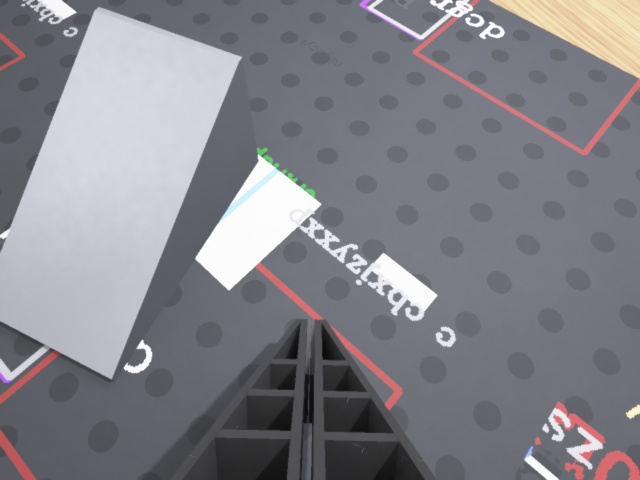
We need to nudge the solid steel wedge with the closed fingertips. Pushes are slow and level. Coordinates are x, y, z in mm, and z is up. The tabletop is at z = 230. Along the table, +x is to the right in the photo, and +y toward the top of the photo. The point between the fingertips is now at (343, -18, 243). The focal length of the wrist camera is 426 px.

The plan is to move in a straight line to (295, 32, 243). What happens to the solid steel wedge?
It slides along with almost no turn.

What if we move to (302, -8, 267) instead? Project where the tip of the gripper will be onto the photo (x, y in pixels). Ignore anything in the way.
(149, 274)
